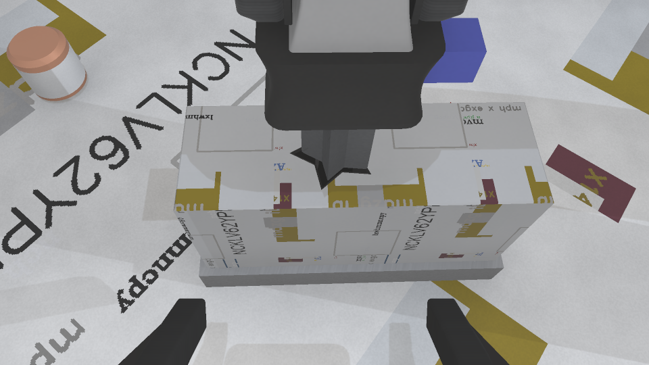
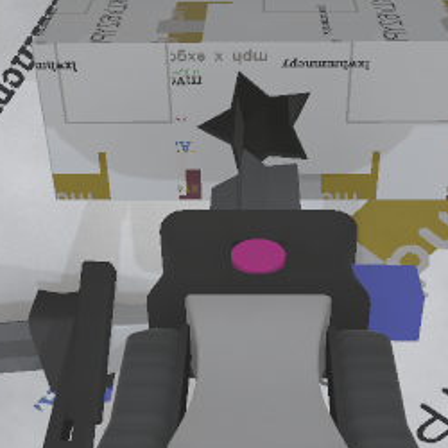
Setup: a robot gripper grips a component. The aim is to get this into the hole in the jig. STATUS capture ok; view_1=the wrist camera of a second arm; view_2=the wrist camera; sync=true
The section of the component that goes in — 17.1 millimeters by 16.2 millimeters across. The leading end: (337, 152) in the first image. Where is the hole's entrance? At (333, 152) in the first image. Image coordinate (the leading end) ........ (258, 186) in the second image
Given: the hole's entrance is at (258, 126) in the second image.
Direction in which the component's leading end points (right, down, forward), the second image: [0.03, -0.57, 0.82]
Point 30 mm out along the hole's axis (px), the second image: (258, 205)
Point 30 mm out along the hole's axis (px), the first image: (339, 82)
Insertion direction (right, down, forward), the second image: [0.03, -0.57, 0.82]
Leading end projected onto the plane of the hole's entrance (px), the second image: (258, 158)
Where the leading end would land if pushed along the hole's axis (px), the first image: (334, 174)
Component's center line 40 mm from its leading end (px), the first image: (348, 35)
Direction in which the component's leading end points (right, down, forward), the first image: [-0.03, 0.47, 0.88]
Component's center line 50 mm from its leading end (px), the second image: (257, 363)
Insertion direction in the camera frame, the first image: [-0.03, 0.47, 0.88]

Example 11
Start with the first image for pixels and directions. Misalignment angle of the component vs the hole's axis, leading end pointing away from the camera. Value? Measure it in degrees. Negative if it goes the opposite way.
0

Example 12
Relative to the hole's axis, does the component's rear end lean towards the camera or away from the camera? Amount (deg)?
0°

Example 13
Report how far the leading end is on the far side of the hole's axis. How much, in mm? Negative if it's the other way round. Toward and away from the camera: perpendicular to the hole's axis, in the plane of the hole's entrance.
-7.0

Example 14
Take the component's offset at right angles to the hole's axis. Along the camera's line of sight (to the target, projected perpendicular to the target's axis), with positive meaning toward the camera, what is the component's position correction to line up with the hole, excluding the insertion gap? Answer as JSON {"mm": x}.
{"mm": -7.0}
